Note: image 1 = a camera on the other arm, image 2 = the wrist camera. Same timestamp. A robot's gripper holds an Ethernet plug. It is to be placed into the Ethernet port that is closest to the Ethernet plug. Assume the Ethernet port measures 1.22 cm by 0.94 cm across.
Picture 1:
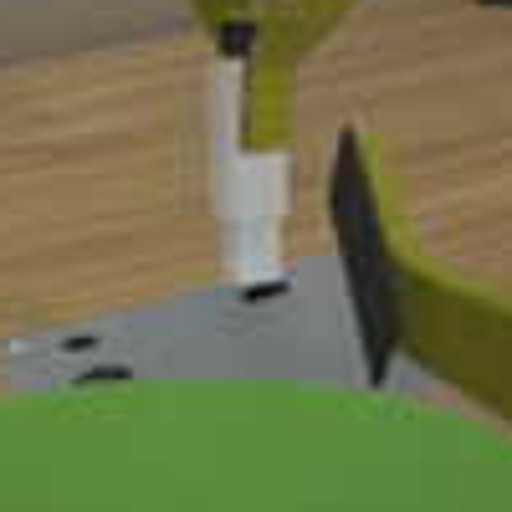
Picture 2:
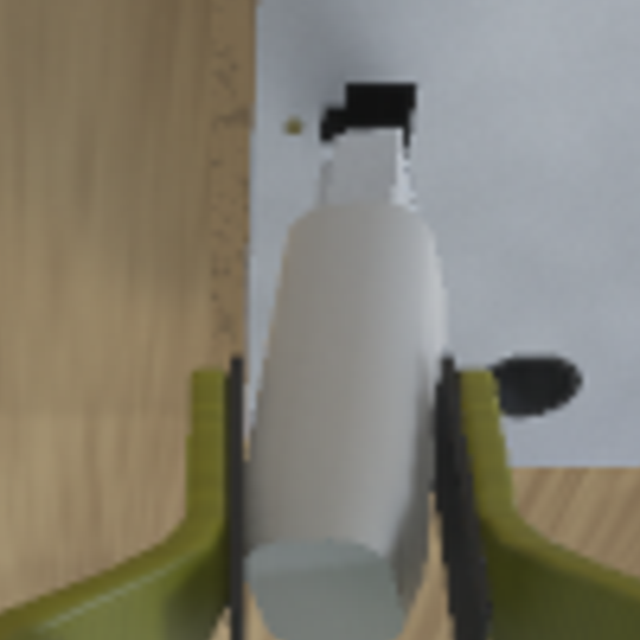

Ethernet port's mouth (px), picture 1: [264, 292]
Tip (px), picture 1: [251, 279]
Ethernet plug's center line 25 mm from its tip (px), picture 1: [248, 177]
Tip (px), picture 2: [379, 174]
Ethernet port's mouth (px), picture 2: [377, 126]
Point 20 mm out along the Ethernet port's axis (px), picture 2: [390, 278]
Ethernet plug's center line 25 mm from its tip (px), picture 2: [358, 343]
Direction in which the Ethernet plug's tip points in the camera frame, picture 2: [0.13, -0.65, 0.75]
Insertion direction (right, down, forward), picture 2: [-0.01, -0.77, 0.64]
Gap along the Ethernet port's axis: 4.3 mm
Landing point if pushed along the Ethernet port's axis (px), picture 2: [376, 144]
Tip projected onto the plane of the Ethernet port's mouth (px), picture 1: [254, 295]
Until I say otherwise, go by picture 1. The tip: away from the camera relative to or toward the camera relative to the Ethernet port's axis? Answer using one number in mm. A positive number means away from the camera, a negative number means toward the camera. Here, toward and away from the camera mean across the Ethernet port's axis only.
-0.9
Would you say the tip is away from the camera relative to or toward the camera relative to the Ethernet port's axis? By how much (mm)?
0.9 mm toward
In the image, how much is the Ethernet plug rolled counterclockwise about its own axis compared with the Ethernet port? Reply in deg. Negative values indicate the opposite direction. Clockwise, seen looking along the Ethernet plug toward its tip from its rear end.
15
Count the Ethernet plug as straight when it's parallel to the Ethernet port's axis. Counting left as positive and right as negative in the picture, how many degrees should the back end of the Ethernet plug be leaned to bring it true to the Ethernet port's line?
6°
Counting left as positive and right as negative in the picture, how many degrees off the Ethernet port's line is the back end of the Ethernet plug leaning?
-6°
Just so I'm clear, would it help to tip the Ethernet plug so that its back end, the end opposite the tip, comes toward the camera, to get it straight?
Yes
